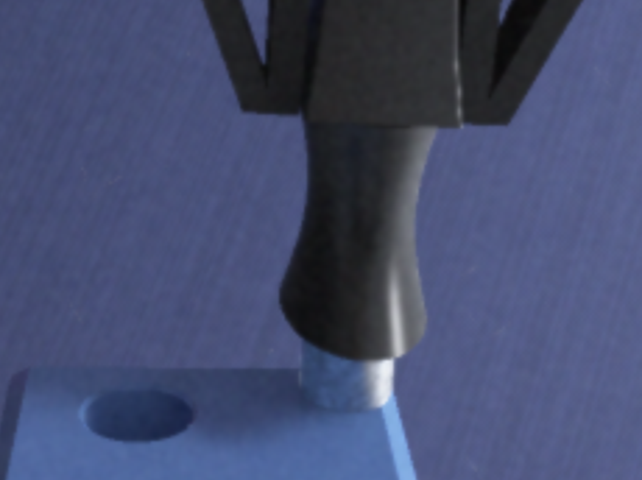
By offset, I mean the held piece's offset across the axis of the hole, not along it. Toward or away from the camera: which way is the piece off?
Away from the camera
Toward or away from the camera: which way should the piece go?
Toward the camera
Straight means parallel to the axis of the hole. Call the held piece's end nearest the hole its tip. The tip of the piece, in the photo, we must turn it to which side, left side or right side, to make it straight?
right
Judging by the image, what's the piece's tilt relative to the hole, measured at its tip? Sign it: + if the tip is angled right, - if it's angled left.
-2°
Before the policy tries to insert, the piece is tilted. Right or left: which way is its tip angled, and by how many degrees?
Left, 2 degrees
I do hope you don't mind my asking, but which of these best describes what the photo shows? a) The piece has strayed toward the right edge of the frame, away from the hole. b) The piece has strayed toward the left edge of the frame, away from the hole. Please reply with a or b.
a
